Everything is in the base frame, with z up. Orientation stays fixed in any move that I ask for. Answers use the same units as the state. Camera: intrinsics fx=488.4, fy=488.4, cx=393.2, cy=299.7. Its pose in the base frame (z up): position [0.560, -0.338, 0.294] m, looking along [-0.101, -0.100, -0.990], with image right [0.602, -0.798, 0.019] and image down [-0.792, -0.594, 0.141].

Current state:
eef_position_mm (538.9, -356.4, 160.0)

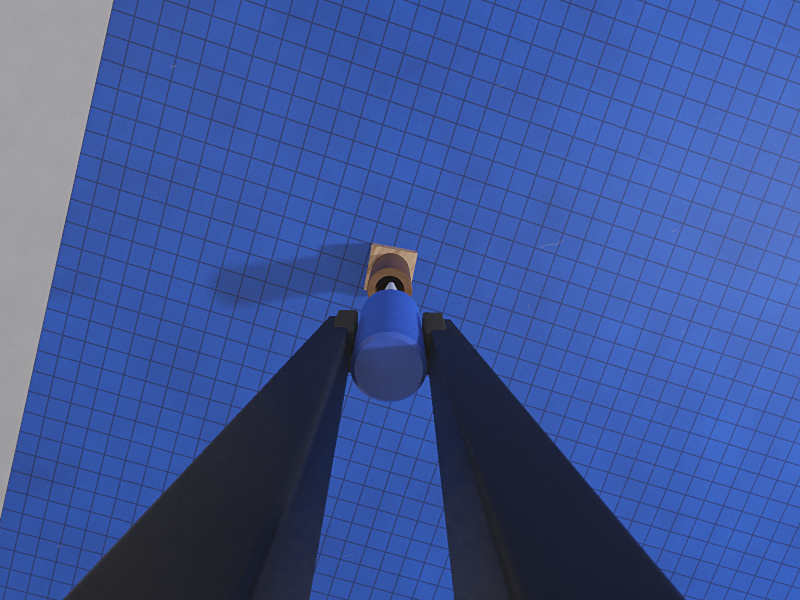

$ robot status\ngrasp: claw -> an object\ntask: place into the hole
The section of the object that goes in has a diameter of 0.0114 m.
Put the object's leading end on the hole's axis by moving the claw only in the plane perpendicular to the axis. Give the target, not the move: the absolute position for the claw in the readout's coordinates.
(528.7, -363.0, 158.7)
